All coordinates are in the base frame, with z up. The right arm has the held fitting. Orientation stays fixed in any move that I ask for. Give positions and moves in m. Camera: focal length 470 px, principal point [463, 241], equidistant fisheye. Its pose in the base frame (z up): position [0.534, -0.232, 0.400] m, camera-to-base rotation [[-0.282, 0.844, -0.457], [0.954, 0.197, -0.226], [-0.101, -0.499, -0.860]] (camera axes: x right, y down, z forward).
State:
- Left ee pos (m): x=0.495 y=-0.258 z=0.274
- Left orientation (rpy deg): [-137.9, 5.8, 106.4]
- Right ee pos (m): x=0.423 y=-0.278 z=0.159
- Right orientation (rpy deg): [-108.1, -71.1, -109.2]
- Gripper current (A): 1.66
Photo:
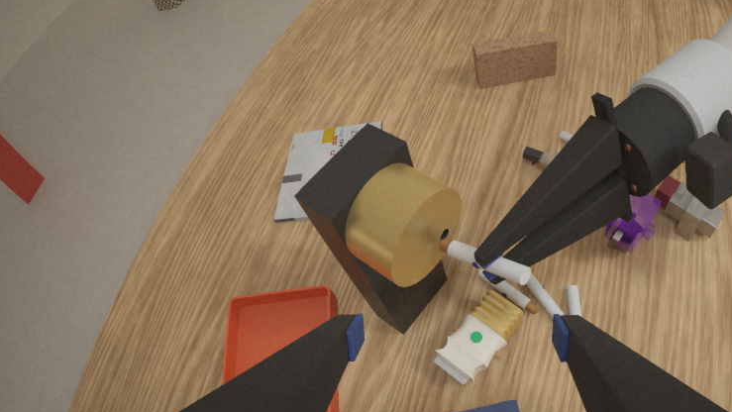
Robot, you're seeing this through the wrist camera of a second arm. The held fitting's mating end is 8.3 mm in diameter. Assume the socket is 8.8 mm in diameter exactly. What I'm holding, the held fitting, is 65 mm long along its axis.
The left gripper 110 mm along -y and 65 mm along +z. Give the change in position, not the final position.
x=0.000 y=-0.110 z=0.065
